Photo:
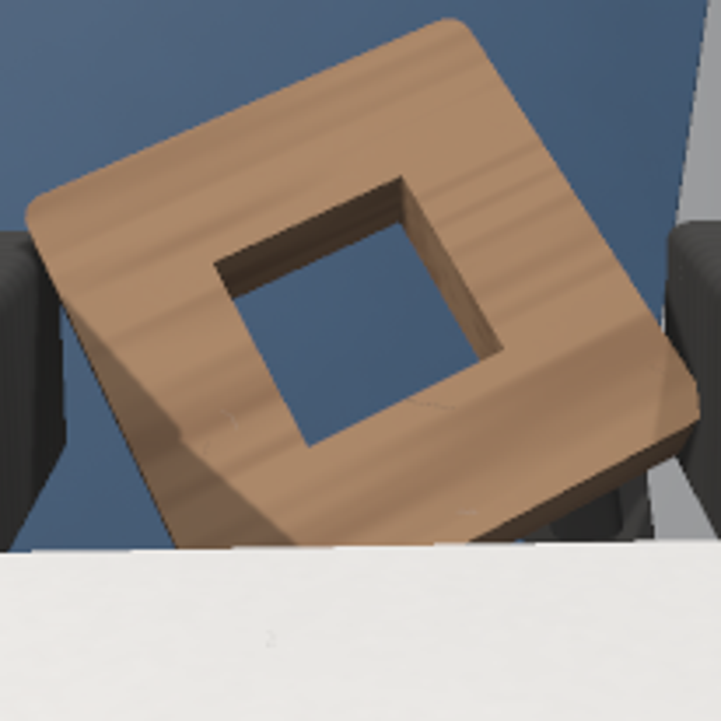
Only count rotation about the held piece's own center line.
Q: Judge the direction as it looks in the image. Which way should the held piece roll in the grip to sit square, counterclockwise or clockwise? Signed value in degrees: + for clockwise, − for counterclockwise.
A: 27

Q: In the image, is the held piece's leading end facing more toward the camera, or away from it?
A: away

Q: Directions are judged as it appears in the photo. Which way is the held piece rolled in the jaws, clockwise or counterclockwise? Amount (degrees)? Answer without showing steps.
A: counterclockwise, 27°

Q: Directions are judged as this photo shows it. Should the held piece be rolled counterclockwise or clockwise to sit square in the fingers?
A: clockwise
